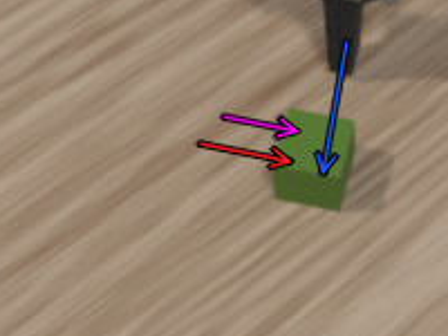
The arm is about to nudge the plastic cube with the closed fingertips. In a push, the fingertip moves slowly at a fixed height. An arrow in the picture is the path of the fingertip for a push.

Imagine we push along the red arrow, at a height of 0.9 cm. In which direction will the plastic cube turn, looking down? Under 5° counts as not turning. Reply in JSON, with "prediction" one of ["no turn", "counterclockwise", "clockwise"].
{"prediction": "no turn"}
